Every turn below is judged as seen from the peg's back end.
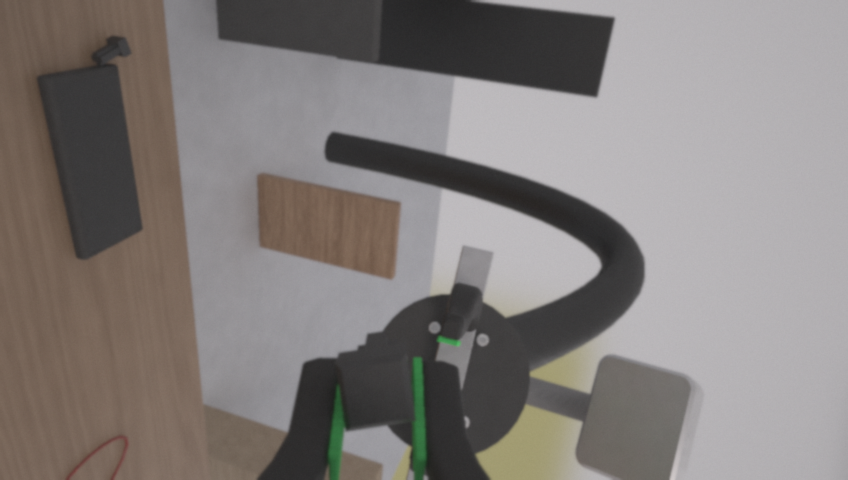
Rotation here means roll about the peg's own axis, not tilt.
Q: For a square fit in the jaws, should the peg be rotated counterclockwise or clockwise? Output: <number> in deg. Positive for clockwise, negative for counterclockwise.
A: +11

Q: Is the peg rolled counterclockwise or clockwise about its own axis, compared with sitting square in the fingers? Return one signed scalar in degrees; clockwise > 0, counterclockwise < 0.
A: -11
